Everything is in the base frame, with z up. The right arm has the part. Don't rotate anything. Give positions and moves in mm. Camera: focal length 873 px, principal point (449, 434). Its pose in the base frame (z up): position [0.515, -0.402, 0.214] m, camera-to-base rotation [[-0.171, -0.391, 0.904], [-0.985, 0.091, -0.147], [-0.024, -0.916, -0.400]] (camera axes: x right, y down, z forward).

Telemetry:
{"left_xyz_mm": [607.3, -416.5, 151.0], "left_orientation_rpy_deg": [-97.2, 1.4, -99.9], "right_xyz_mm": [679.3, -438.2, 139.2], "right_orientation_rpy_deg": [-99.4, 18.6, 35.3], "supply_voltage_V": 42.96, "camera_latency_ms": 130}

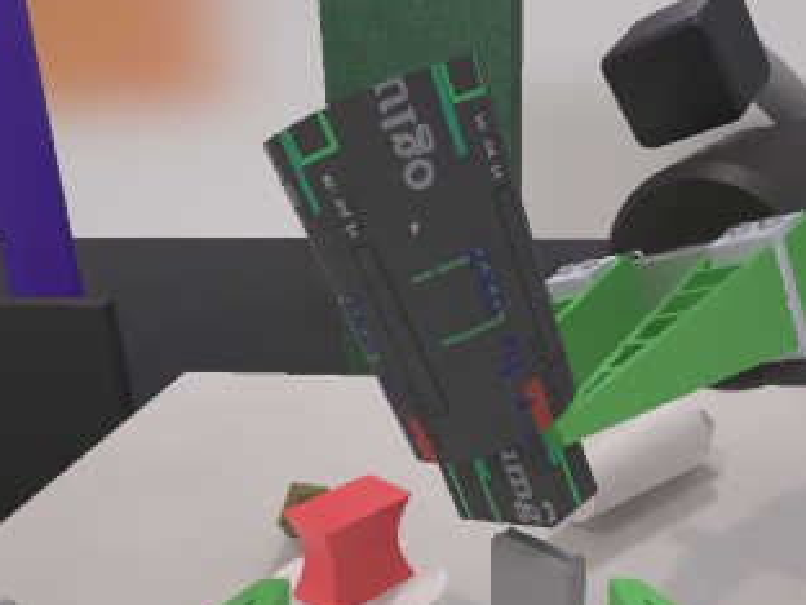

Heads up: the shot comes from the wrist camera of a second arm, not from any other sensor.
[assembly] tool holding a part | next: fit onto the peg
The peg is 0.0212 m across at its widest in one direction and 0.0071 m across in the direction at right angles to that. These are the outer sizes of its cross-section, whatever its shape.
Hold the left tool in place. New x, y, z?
[607.3, -416.5, 151.0]
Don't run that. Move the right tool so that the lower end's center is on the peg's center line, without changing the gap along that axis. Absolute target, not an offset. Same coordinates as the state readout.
[673.6, -439.2, 139.2]
